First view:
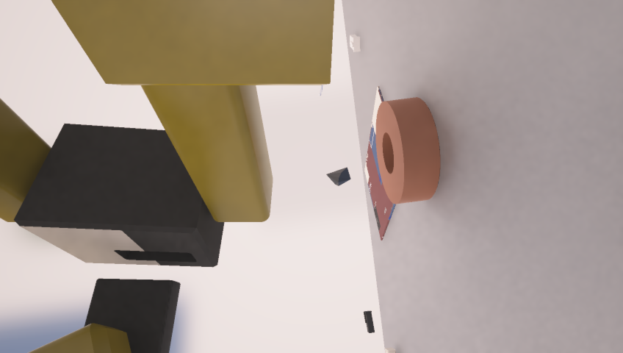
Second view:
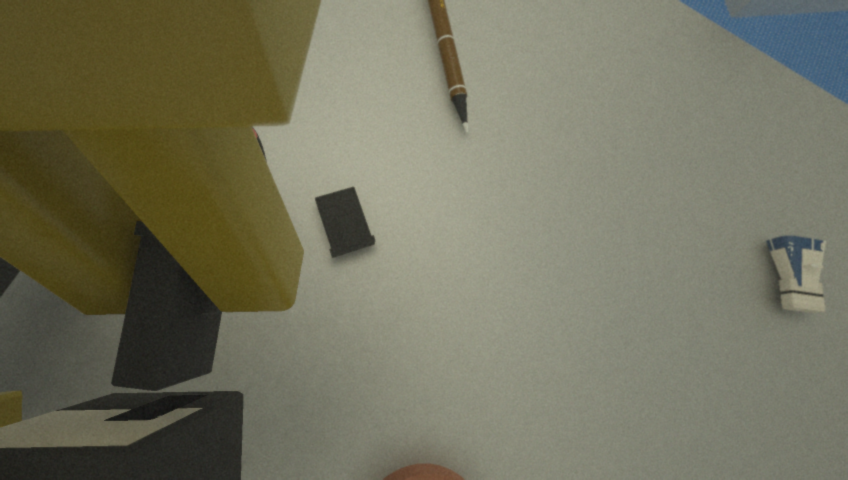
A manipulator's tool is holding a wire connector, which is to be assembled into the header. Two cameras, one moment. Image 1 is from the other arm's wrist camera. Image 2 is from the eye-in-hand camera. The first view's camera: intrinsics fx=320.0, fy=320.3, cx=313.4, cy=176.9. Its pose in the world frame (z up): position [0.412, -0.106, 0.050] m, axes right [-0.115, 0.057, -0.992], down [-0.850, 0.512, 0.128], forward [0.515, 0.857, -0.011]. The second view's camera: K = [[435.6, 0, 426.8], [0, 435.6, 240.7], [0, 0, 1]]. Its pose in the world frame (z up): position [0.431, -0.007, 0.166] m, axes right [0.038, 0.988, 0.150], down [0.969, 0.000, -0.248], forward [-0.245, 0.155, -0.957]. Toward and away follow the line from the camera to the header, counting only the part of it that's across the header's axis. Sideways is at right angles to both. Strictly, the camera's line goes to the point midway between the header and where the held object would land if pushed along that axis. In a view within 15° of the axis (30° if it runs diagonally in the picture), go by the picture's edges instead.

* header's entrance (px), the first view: (157, 256)
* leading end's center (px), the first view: (140, 280)
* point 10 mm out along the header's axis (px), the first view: (144, 304)
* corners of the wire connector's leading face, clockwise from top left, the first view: (95, 278), (172, 279), (181, 282), (111, 281)
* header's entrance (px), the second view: (160, 406)
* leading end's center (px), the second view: (166, 378)
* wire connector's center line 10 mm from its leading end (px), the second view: (178, 313)
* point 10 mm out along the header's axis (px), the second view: (164, 342)
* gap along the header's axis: 4.8 mm
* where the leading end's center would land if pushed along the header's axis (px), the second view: (164, 411)
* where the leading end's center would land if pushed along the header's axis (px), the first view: (146, 259)

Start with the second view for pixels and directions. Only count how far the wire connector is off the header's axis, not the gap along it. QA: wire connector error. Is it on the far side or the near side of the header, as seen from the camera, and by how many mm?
Near side, 3.9 mm

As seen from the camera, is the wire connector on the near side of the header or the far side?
near

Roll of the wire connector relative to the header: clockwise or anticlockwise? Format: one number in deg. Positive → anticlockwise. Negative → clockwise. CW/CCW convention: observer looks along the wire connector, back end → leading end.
0.0

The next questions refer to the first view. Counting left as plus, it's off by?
2.0 mm

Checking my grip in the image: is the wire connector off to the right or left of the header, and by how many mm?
Left, 2.0 mm

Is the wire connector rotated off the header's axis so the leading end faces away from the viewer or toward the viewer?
toward

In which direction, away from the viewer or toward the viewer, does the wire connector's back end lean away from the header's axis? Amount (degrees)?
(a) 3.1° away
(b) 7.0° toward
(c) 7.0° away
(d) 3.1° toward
c
